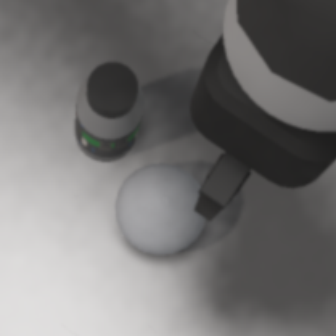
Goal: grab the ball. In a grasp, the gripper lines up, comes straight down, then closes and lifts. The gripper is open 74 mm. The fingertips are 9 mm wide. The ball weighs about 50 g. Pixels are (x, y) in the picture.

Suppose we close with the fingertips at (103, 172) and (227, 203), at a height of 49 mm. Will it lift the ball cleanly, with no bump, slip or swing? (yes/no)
no
